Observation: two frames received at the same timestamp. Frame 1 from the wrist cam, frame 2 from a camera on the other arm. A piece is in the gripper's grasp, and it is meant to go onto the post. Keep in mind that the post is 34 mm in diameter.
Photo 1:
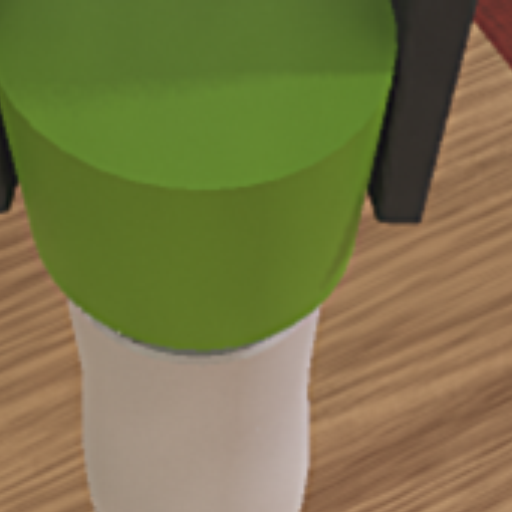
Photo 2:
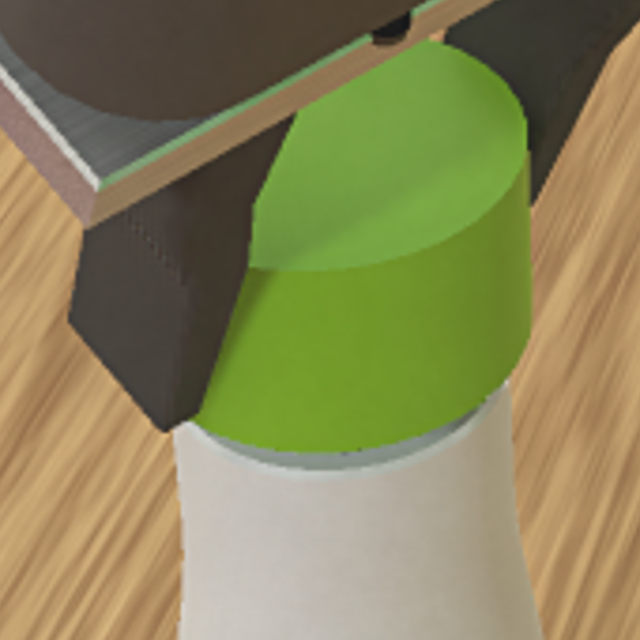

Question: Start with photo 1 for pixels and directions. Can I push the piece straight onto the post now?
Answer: Yes. It's lined up and straight, so push it straight on.
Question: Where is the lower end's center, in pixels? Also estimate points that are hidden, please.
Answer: (195, 211)
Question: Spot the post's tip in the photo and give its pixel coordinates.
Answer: (194, 244)
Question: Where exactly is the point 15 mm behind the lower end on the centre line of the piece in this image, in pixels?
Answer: (194, 91)
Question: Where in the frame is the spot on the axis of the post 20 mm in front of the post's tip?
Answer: (192, 91)
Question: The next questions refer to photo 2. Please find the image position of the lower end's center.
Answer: (335, 321)
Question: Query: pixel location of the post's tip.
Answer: (338, 359)
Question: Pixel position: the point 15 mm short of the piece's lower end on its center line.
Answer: (326, 200)
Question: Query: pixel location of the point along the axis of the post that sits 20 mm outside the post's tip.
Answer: (327, 197)
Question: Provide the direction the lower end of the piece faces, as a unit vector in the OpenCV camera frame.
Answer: [0.01, 0.86, 0.50]
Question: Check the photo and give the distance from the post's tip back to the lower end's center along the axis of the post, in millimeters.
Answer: 4.9
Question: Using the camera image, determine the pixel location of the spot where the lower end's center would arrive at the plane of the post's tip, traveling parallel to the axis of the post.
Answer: (338, 360)
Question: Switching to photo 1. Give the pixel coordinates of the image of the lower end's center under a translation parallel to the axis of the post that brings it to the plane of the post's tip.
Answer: (195, 243)
